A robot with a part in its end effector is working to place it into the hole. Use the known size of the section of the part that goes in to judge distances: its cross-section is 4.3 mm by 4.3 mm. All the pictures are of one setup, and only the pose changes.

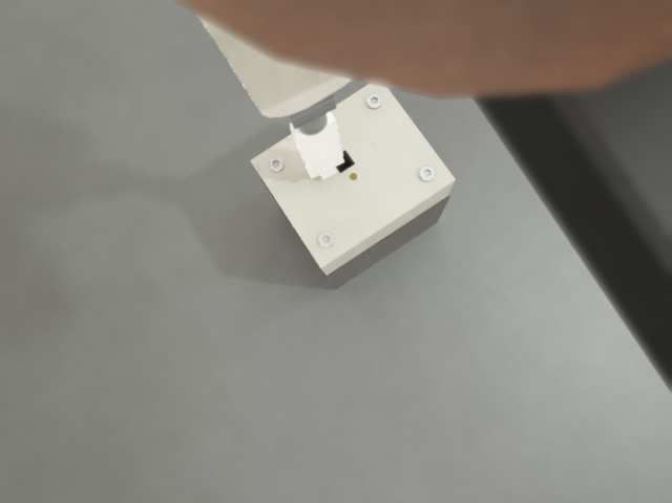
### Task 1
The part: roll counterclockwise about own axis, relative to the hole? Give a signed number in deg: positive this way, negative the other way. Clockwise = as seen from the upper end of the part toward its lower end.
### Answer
-6

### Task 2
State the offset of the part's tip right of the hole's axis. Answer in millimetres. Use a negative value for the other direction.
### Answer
-4.9

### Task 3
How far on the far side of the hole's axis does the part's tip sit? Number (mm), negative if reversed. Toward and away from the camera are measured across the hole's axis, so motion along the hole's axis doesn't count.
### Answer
-1.6

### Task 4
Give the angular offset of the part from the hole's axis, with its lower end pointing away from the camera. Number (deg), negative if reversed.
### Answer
0

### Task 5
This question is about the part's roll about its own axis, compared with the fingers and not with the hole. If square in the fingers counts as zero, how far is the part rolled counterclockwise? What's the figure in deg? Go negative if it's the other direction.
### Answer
-6
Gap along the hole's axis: 1.4 mm

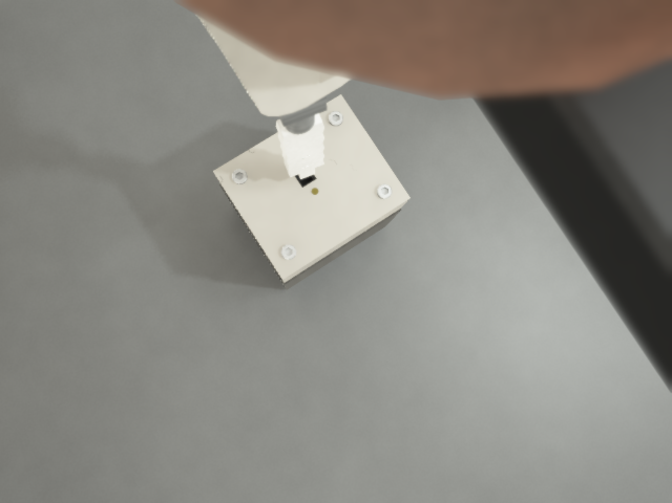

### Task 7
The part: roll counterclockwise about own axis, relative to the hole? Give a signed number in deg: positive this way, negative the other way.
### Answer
-11

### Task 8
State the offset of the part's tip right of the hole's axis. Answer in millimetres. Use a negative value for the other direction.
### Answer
-0.1

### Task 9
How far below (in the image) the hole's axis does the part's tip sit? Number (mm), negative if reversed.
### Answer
0.0

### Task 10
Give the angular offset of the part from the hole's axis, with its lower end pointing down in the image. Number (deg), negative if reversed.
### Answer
+4

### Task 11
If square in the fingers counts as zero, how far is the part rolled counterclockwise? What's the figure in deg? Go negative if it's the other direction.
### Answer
-11

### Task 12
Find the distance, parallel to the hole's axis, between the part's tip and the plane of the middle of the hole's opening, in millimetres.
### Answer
Can't tell exactly from nearly end-on: probably 0 to 16 mm. A side view would settle it.

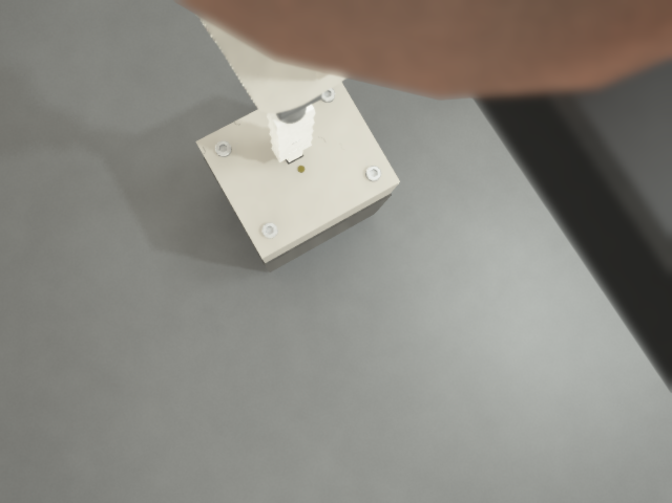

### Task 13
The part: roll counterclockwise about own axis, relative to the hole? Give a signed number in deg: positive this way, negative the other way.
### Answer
0

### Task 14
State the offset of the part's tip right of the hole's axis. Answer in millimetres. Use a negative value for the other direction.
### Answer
0.0

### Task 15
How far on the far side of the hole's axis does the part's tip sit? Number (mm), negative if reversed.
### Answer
0.0

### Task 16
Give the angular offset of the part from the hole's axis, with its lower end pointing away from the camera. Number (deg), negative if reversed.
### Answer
0

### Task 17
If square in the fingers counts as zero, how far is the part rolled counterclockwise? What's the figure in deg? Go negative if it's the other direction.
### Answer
-3
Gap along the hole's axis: 0.2 mm

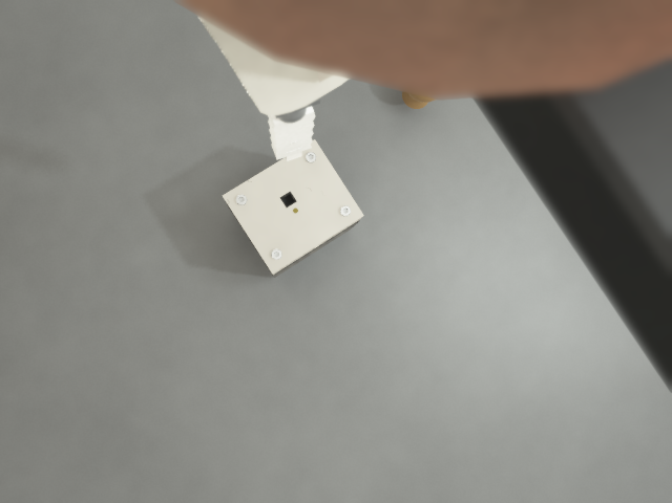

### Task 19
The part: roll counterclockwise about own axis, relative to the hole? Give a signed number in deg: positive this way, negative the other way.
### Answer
-12

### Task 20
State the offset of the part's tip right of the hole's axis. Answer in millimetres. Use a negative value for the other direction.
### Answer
+0.4

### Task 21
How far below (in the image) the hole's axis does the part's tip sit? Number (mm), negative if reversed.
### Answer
-2.1

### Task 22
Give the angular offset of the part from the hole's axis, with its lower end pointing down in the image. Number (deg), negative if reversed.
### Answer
+2

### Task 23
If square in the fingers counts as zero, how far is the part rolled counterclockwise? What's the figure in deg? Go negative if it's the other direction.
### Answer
-12

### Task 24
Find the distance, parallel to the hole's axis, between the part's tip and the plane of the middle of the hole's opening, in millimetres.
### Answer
Can't tell exactly from nearly end-on: probably 57 to 79 mm. A side view would settle it.

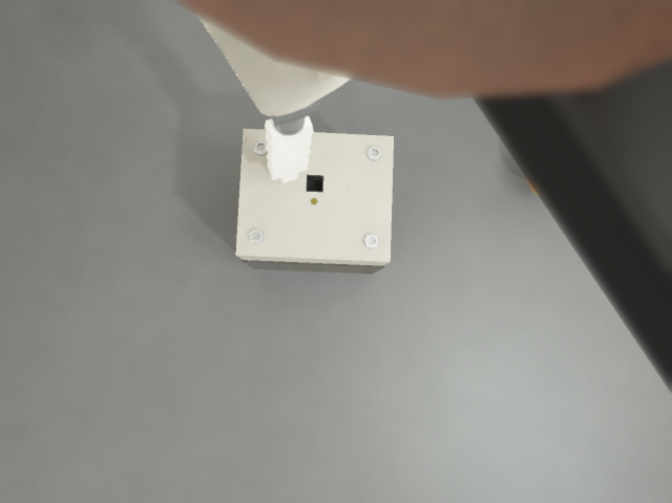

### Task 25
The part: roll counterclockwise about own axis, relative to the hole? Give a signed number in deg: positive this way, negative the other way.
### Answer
+22

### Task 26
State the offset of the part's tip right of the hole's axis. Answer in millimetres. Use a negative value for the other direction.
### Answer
-7.5

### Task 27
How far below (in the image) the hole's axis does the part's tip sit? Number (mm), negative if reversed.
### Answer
-0.8

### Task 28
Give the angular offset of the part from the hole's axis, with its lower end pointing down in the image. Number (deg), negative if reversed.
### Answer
+6

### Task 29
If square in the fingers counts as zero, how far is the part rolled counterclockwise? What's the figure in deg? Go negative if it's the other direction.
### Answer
-14

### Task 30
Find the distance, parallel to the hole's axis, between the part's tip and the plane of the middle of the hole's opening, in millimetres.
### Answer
Can't tell exactly from nearly end-on: probably 0 to 17 mm. A side view would settle it.

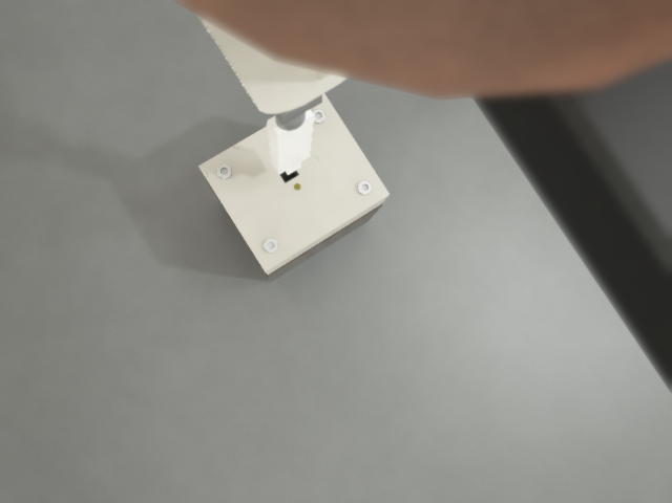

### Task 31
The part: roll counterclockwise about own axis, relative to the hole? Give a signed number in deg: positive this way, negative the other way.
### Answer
0

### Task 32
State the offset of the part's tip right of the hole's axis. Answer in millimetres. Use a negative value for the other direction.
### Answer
+0.8

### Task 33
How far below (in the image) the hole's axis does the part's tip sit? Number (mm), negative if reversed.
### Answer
+0.9

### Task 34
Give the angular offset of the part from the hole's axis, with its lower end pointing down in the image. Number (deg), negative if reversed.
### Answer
+4

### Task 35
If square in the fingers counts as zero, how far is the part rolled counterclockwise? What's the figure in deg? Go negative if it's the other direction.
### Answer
0

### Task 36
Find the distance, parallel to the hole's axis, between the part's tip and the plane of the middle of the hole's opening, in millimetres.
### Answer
Can't tell exactly from nearly end-on: probably 5 to 21 mm. A side view would settle it.

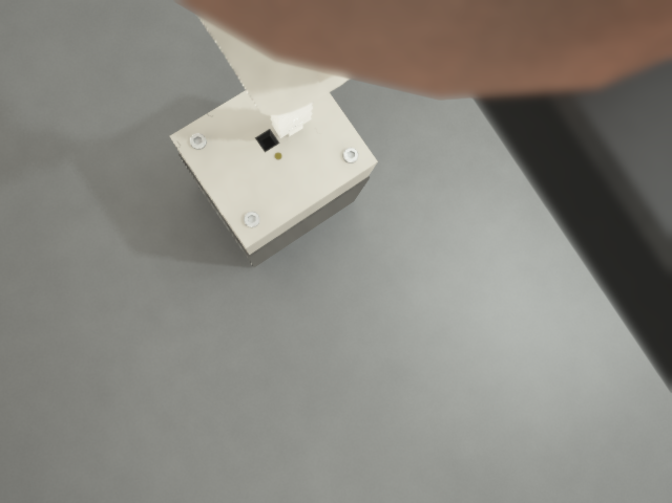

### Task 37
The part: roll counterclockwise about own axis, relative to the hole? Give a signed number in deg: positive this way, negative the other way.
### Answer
-2

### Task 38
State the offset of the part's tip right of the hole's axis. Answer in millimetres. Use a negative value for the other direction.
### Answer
+6.6

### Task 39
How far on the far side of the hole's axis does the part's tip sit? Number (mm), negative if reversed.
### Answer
+4.2

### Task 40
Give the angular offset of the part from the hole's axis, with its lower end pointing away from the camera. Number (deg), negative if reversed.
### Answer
+8

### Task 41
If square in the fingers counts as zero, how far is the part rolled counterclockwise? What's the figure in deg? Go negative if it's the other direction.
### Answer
0
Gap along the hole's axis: 0.6 mm

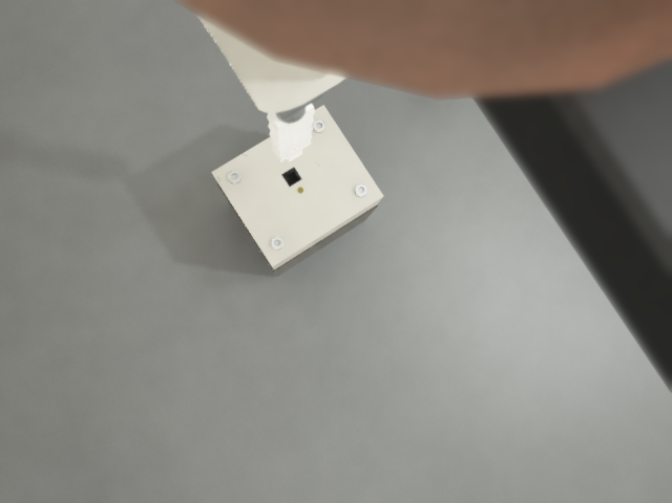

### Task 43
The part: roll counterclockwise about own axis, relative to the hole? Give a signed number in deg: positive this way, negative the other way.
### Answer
0

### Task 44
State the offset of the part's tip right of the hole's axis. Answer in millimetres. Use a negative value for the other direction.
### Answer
0.0

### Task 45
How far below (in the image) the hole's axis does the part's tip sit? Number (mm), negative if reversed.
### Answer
0.0

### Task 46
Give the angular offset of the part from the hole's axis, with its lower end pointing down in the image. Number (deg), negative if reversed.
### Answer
0

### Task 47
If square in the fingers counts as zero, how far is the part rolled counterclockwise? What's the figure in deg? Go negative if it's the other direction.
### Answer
0

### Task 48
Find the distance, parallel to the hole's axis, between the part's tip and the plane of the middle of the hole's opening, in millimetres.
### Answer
Can't tell exactly from nearly end-on: probably 21 to 39 mm. A side view would settle it.
